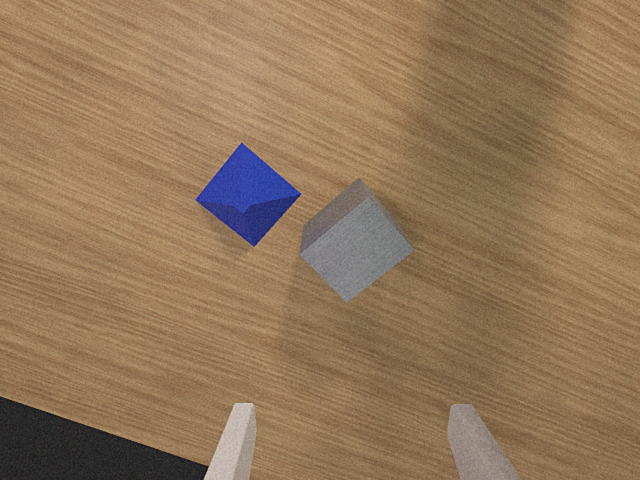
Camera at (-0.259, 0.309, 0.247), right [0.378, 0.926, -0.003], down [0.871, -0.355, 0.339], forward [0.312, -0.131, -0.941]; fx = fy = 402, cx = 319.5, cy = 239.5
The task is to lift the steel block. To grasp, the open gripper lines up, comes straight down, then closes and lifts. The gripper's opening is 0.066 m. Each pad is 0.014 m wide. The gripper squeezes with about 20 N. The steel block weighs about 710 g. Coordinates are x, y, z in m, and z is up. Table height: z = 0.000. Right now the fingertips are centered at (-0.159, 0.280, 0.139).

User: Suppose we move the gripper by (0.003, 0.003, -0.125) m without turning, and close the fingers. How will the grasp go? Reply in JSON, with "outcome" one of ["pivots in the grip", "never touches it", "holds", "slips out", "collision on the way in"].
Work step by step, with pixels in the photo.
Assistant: Open fingertips: (292, 270) and (396, 271)
Their height above the table: 0.014 m
Way in: clear.
The fingers overlap it by 0.038 m from their tips.
They meet a corner or a slope.
That's too steep for friction to hold.
Answer: {"outcome": "slips out"}

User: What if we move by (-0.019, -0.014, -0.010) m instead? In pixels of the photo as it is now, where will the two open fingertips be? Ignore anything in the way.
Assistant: (201, 368) and (388, 369)

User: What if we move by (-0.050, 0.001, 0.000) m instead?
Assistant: (189, 296) and (407, 297)

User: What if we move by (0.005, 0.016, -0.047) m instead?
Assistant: (307, 337) and (454, 337)

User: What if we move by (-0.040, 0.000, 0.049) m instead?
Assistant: (128, 456) and (466, 458)

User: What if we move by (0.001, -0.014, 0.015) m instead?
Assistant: (208, 470) and (421, 471)
